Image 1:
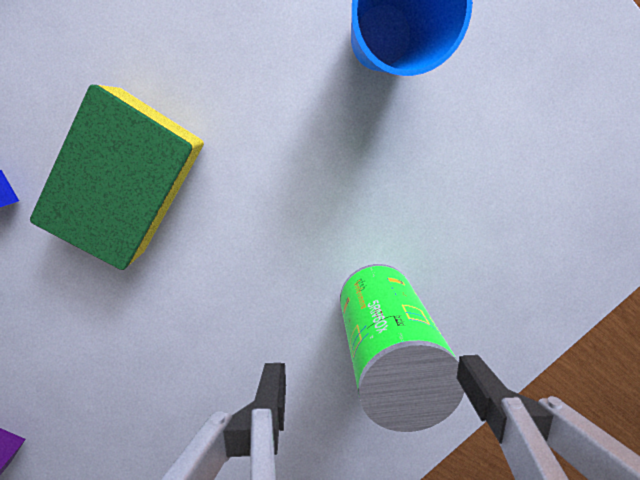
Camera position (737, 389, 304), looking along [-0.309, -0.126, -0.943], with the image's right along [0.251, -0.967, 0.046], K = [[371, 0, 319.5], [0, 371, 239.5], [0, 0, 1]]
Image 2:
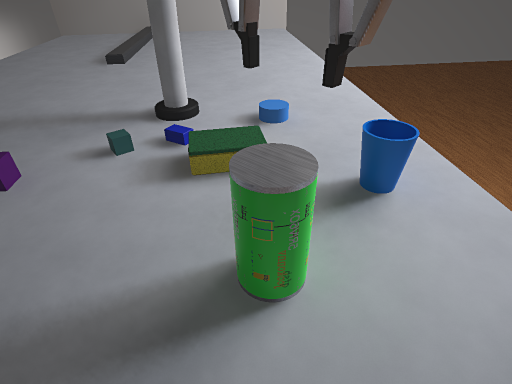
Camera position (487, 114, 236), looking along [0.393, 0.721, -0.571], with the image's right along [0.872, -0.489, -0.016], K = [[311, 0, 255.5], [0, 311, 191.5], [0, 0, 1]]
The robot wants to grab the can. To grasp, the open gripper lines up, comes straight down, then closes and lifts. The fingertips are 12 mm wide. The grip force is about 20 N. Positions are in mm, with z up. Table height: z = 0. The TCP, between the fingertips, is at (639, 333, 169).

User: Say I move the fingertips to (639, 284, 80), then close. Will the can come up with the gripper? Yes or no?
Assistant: No
